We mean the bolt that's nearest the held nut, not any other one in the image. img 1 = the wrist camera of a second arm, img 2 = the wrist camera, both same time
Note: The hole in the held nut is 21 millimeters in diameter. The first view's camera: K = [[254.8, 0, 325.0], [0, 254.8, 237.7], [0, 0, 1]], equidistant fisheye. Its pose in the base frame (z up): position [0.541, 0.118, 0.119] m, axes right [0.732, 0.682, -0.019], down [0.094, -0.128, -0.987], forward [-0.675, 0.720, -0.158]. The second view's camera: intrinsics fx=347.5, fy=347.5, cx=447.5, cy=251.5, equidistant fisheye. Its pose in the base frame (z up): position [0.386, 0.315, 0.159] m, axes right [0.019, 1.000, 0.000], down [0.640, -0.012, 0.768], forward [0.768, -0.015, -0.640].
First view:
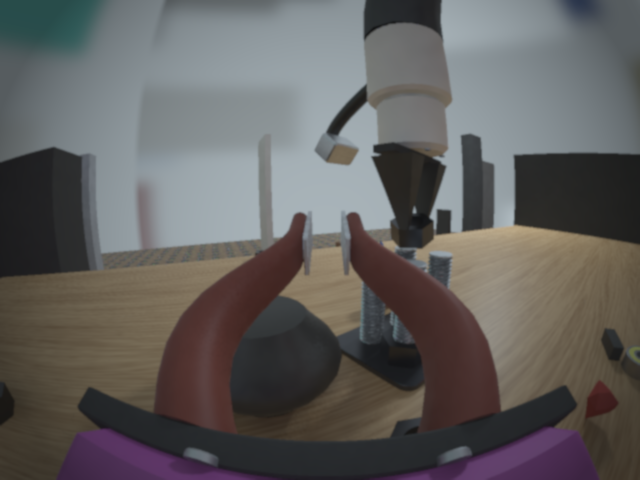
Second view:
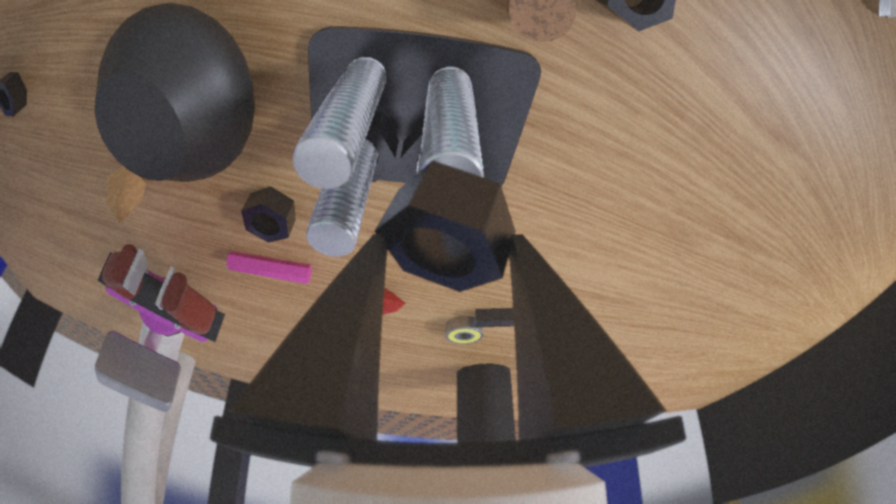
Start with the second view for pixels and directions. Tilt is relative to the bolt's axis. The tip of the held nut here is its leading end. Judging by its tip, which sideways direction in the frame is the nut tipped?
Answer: Right
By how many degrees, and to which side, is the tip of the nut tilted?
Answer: 18.6° to the right
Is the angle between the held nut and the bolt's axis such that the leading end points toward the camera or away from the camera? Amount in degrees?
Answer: Toward, 4.5°
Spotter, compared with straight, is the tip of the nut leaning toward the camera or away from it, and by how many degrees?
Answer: Toward the camera, 4.5°
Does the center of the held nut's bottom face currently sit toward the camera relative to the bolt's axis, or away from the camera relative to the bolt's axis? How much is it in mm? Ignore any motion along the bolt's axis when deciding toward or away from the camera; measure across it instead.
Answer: Away, 5.3 mm
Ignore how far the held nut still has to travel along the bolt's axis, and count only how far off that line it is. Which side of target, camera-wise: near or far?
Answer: Far.
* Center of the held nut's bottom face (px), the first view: (412, 239)
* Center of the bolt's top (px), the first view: (405, 247)
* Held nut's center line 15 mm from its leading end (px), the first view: (411, 222)
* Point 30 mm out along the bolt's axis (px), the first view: (406, 212)
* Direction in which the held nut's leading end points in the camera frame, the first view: [0.18, 0.88, 0.43]
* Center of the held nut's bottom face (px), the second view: (456, 209)
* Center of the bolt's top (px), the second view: (451, 179)
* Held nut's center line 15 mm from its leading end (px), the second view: (439, 248)
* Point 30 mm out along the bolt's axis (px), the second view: (452, 258)
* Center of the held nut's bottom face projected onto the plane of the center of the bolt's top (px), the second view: (456, 192)
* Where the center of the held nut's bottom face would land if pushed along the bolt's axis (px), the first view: (412, 247)
